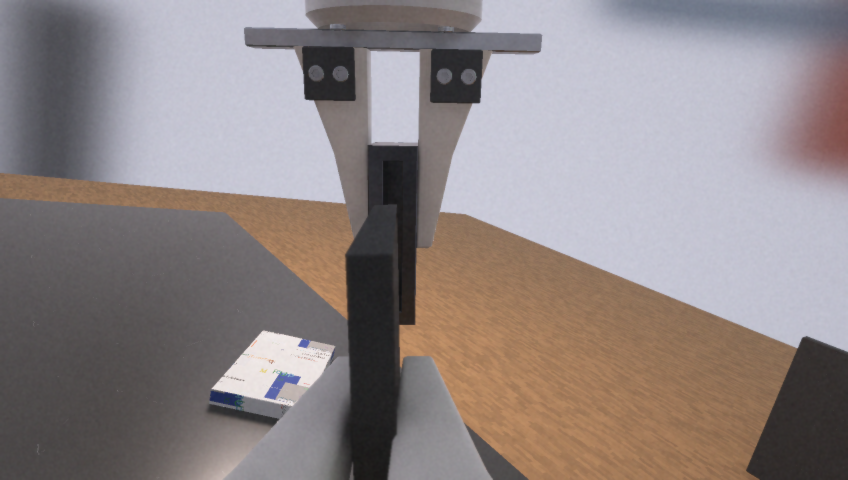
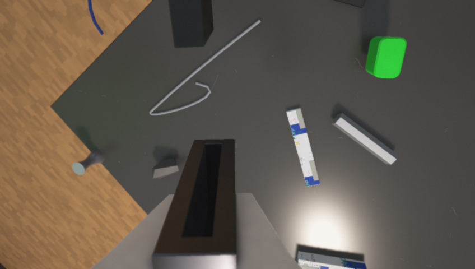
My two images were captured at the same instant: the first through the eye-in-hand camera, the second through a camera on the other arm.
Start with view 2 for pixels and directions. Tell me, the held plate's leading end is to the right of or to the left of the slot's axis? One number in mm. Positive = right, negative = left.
0.0
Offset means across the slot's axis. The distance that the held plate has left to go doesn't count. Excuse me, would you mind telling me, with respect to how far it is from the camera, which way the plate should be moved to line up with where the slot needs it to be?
Nearer the camera
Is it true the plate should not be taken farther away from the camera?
Yes
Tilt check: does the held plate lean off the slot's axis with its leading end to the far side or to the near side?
far side
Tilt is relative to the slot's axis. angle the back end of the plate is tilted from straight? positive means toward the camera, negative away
+4°
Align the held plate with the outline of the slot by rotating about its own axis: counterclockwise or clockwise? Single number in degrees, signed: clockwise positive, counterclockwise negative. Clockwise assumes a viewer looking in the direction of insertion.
2
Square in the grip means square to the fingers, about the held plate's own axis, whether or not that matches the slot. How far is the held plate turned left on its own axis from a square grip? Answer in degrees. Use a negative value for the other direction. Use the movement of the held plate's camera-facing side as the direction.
0
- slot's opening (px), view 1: [392, 239]
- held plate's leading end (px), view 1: [387, 302]
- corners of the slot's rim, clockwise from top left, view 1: [382, 161], [402, 161], [401, 311], [382, 311]
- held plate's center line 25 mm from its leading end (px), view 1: [385, 332]
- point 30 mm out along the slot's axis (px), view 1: [387, 261]
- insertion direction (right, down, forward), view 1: [-0.01, -0.23, 0.97]
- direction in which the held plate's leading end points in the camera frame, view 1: [-0.05, -0.16, 0.99]
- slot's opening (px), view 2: [207, 176]
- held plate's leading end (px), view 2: [200, 36]
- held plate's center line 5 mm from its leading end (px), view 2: [198, 18]
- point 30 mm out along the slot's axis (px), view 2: [202, 81]
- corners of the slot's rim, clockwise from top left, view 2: [205, 143], [221, 143], [212, 236], [181, 236]
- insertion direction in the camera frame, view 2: [0.01, 0.94, 0.34]
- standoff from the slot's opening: 42.0 mm
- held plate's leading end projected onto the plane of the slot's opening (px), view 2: [207, 164]
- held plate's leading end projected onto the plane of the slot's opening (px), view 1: [394, 261]
